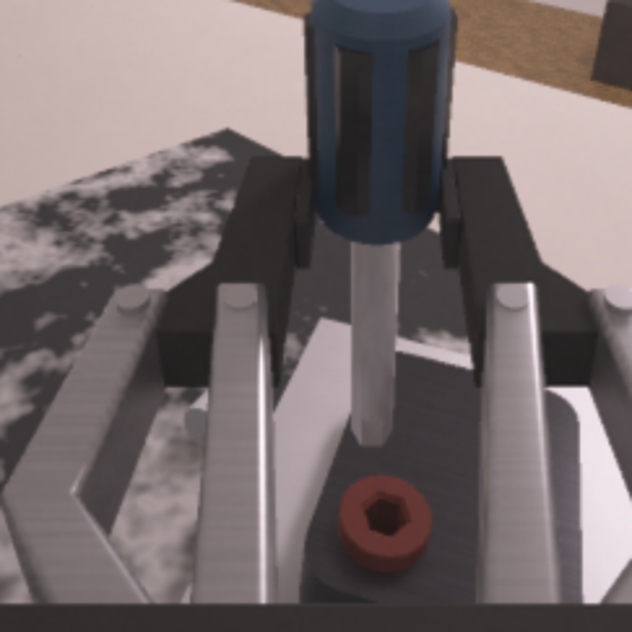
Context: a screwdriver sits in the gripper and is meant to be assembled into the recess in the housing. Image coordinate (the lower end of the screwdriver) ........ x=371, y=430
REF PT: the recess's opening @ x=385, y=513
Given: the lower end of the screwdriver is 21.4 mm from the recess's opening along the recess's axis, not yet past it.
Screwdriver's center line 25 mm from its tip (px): x=373, y=356
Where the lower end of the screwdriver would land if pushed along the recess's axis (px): x=362, y=504
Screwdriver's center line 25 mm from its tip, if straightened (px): x=384, y=338
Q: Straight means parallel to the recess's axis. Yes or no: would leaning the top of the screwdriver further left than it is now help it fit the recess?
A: no
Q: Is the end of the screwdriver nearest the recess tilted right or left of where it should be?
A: right
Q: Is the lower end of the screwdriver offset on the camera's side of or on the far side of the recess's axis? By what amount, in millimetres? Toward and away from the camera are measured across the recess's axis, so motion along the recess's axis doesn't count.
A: 1.2 mm to the far side
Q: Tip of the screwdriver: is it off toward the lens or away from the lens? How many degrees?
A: Away from the lens, 12.6°
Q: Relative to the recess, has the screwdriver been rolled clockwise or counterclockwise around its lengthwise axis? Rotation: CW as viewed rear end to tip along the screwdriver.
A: Counterclockwise
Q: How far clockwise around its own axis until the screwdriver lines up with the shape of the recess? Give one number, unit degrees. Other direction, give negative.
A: 14.2
